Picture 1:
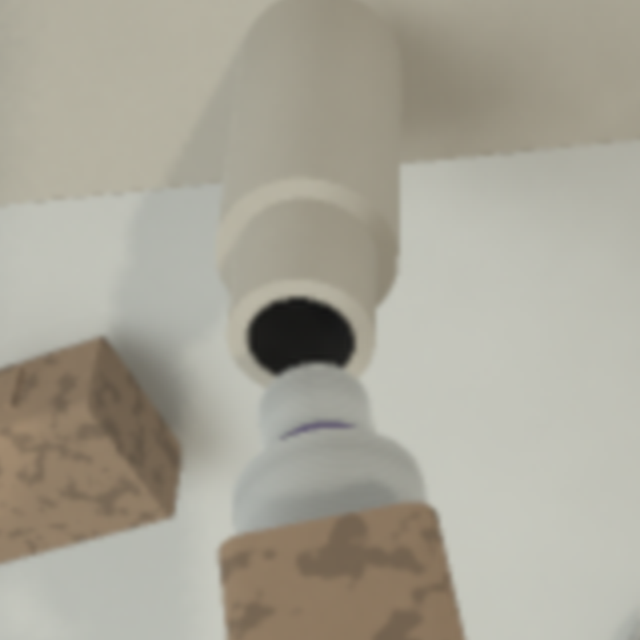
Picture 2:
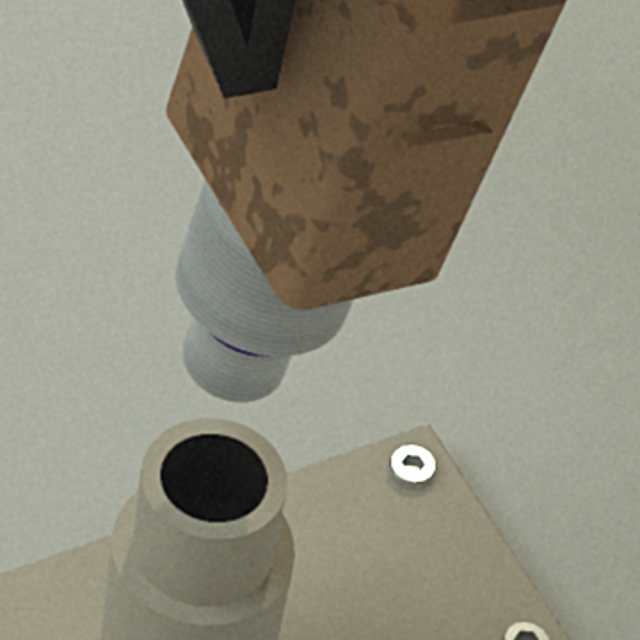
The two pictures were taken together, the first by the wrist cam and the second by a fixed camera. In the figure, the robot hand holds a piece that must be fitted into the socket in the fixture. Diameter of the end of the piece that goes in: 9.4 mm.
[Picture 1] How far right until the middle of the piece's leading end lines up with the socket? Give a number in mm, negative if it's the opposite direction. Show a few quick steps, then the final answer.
Tip at [313, 406], socket at [301, 341]
Gap along the axis ≈ 12.2 mm
Pushed straight in, it lands at [319, 309]
Its miss has a component of 16.0 px right
Scale that way ≈ 11.21 px/mm
Offset = 16.0 / 11.21 = 1.4 mm
Answer: -1.4
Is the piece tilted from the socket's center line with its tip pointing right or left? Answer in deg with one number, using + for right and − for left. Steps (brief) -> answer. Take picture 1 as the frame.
Tip at [313, 406]
20 mm back along its center line: [343, 592]
If it were straight, that would be at [301, 593]
The difference has a component of 42.1 px right
At about 13.35 px/mm, that's 42.1 / 13.35 = 3.2 mm
Its back end leans asin(3.2 / 20) = 9° that way, so its tip points left
Answer: -9
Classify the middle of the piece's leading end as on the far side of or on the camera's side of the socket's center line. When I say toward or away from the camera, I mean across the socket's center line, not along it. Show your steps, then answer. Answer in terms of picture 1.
Picture 1: tip at [313, 406], socket at [301, 341]
Picture 2: tip at [232, 363], socket at [214, 477]
Let g be the gap along the axis, d the offset away from picture 1's camera, and s the offset to the right in picture 1
s ≈ 1.4 mm
In picture 1 it looks 5.1 mm out along the axis: 0.65 g + 0.76 d - 0.01 s = 5.1
In picture 2 it looks 10.3 mm out along the axis: 0.58 g - 0.76 d + 0.29 s = 10.3
Solving: g = 12.2 mm, d = -3.7 mm
Answer: camera's side
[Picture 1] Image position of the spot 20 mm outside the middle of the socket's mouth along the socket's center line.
[288, 505]
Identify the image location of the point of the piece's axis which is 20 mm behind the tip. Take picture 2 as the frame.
[290, 213]
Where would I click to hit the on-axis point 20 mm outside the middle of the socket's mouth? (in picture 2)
[235, 344]
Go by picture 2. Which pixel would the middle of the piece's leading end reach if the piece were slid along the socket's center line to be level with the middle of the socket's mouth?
[219, 442]
